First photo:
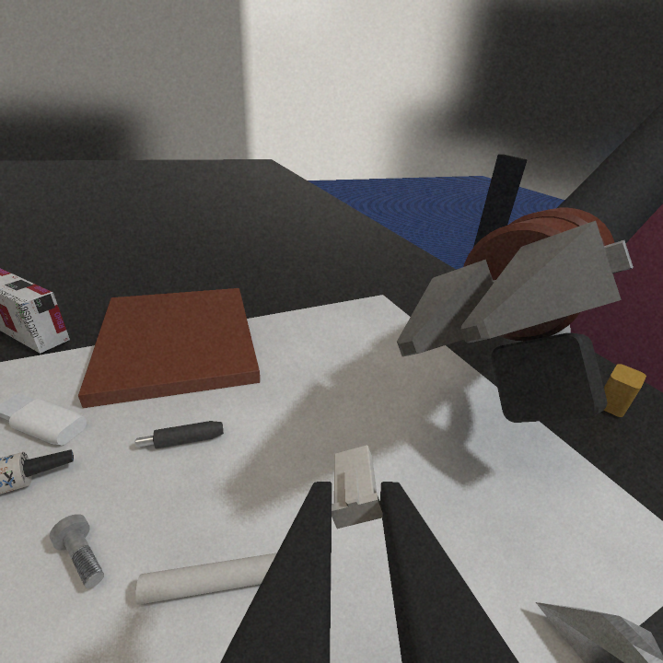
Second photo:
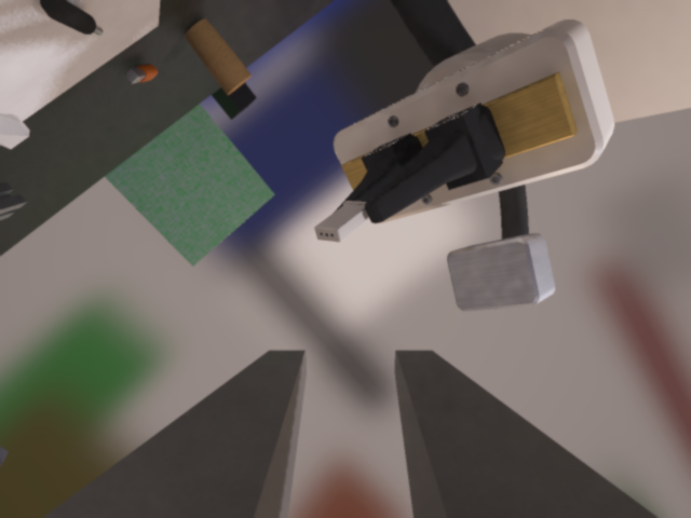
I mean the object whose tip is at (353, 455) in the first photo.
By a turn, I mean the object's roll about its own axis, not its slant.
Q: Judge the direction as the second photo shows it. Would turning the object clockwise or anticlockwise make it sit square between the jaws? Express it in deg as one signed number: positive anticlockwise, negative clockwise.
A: +18

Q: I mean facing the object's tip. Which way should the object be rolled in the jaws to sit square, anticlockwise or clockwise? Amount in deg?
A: anticlockwise, 18°
